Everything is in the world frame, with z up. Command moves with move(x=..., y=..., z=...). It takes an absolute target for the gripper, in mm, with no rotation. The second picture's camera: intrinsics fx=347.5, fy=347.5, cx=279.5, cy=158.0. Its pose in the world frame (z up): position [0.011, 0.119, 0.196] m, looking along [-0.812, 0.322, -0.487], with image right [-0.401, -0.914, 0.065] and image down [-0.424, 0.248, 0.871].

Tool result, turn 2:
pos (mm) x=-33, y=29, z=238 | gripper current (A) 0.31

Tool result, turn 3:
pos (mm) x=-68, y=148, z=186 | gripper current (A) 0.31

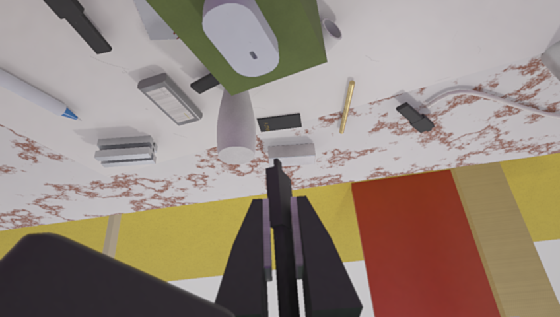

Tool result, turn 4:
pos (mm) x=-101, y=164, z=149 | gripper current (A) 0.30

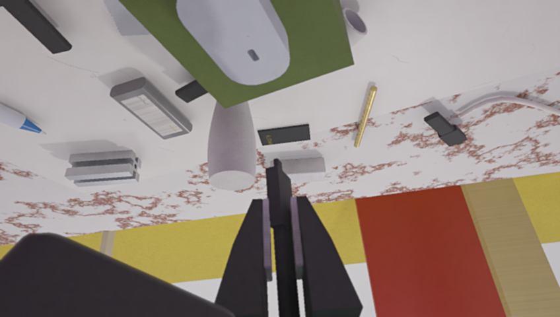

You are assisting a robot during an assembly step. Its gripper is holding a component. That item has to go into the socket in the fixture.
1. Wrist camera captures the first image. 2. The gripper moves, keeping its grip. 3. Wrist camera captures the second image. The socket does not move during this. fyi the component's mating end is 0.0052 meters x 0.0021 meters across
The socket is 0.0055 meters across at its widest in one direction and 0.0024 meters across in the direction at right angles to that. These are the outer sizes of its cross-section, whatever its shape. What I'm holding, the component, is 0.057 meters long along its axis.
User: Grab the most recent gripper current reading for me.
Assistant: 0.30 A
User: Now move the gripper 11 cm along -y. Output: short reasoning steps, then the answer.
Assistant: Now at x=-101, y=164, z=149
Move by x=0, y=-110, z=0
x: -101 + 0 = -101
y: 164 - 110 = 54
z: 149 + 0 = 149
Final answer: move(x=-101, y=54, z=149)
